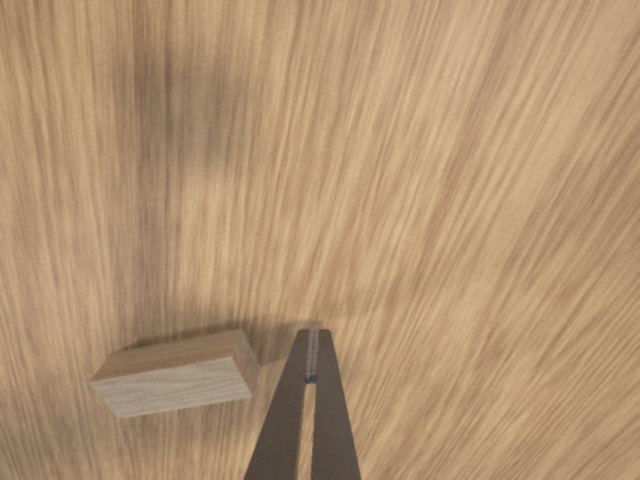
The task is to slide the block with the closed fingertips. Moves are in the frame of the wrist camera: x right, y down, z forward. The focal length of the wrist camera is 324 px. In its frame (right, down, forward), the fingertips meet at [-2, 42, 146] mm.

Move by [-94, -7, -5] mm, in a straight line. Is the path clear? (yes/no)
yes

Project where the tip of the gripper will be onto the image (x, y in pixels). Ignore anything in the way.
[98, 320]

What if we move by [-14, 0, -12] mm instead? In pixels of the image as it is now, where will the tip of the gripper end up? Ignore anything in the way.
[279, 341]
